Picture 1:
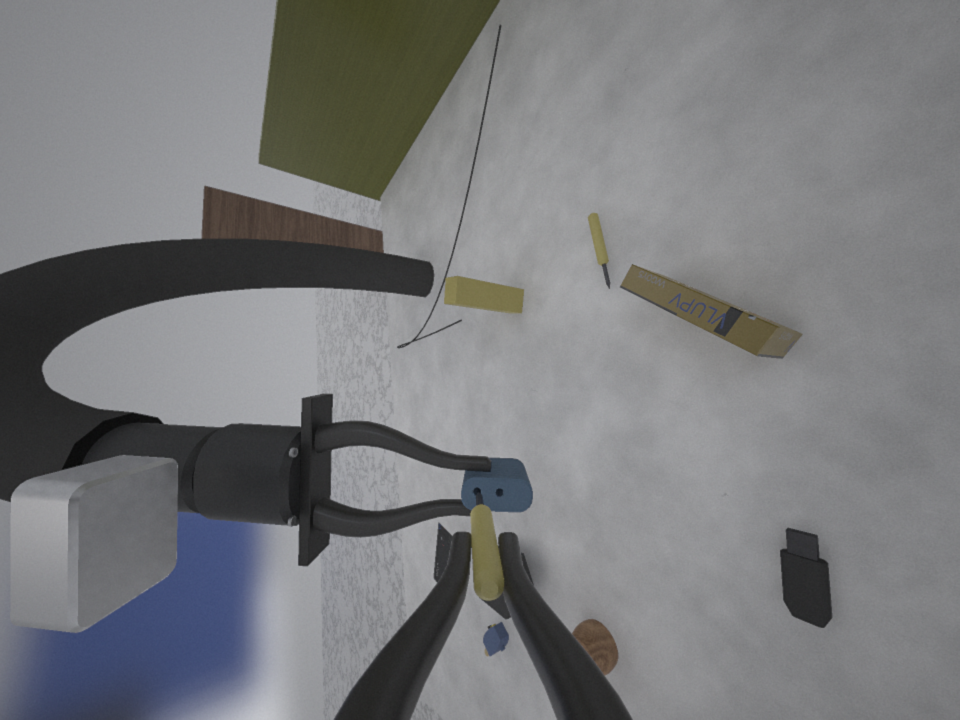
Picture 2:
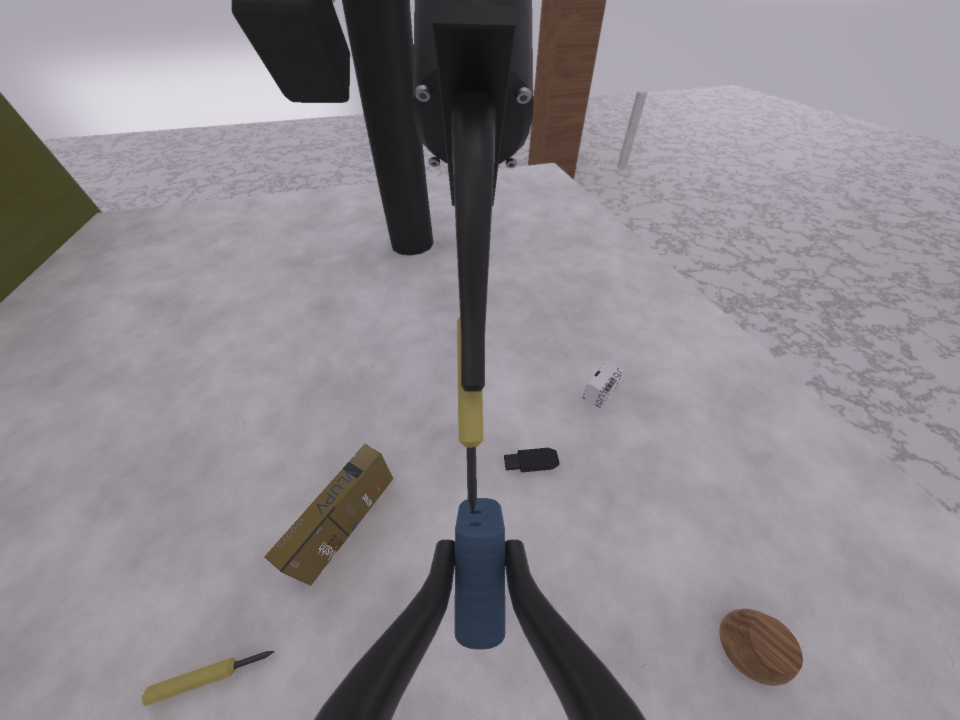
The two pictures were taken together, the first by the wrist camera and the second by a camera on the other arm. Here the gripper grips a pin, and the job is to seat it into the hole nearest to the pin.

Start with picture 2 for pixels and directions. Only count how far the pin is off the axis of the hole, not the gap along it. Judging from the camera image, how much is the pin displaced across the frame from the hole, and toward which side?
1 mm toward the left
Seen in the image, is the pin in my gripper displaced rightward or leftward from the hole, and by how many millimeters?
Leftward, 1 mm
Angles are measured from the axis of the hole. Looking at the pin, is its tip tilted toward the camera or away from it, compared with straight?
toward
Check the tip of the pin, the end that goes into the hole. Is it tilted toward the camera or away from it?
Toward the camera
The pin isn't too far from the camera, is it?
Yes, it is.
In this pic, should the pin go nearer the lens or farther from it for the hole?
Nearer
